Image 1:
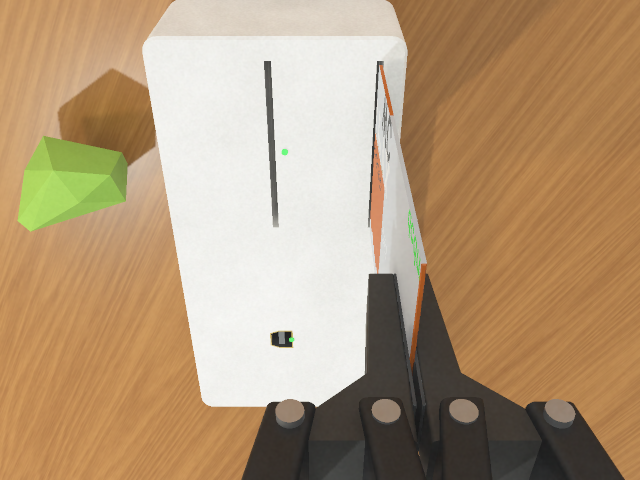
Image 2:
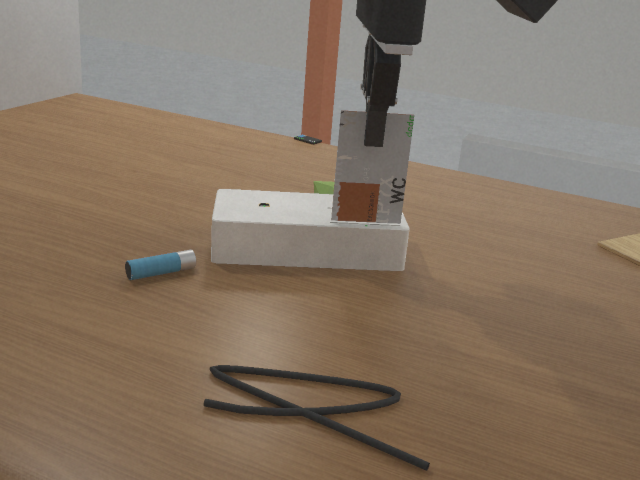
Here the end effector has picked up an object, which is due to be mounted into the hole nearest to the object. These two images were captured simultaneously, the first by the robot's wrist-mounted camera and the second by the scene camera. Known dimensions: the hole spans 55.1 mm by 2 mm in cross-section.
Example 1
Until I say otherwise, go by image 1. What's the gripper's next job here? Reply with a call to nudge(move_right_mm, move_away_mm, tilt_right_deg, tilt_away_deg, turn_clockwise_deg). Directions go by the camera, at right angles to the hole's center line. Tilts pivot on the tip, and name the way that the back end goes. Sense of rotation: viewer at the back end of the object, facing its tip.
nudge(0.0, 0.1, 0, 0, 0)
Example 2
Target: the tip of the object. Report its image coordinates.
(375, 154)
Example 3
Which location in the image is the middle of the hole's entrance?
(375, 151)
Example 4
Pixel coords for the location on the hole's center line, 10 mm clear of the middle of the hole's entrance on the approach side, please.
(377, 168)
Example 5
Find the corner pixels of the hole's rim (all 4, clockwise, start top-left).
(376, 62), (384, 62), (373, 226), (367, 226)
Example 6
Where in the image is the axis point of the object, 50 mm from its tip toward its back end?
(391, 258)
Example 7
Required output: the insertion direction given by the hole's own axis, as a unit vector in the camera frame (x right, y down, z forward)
[0.00, -0.59, 0.81]
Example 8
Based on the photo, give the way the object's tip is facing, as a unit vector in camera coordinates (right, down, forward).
[0.00, -0.59, 0.81]
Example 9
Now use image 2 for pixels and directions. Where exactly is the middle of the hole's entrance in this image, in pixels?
(365, 224)
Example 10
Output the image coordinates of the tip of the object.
(365, 222)
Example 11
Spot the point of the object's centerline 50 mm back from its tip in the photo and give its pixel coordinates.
(372, 160)
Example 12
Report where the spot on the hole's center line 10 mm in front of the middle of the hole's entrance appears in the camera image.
(366, 212)
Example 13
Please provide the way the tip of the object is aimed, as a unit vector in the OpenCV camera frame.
[-0.08, 0.92, 0.39]
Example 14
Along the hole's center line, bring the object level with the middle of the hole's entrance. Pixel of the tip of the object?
(365, 224)
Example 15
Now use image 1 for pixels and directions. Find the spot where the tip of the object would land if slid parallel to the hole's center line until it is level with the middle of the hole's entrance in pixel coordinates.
(375, 151)
